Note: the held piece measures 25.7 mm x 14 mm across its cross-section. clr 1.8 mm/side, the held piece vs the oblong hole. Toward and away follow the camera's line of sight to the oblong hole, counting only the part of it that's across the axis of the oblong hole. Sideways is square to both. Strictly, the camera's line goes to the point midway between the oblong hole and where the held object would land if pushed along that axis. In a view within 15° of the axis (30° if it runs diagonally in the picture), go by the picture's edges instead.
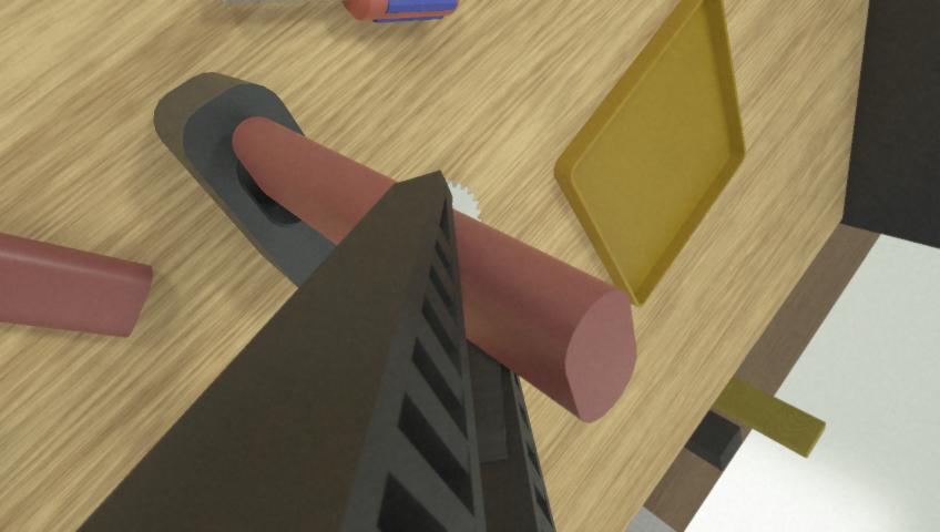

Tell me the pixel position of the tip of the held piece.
[269, 159]

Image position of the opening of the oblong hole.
[281, 184]

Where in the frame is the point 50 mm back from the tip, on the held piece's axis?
[360, 213]

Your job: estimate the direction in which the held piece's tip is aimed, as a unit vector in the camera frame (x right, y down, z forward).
[-0.66, -0.38, 0.65]

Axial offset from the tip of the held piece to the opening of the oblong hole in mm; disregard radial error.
9.1 mm

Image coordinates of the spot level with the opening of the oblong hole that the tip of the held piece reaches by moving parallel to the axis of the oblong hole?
[258, 152]

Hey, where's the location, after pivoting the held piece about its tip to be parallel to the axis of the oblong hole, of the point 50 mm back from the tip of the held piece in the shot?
[354, 205]

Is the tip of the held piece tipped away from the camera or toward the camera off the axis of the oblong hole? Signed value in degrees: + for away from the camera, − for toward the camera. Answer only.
-3

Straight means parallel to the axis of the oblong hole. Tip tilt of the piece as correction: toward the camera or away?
As correction, the tip should be tilted 3° away from the camera.

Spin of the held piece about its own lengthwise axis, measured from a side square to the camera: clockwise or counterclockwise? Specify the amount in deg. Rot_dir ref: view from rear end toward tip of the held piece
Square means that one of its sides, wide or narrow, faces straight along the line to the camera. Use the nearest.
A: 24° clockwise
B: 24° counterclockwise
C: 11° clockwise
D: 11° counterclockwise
A

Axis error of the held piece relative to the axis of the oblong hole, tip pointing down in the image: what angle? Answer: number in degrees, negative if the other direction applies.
-1

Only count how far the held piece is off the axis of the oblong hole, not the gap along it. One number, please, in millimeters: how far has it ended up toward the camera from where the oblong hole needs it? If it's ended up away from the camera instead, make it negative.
+11.0 mm

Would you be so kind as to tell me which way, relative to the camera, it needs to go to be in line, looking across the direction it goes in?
Away from the camera

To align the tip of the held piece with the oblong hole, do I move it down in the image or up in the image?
down

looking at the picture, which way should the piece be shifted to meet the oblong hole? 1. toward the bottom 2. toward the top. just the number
1
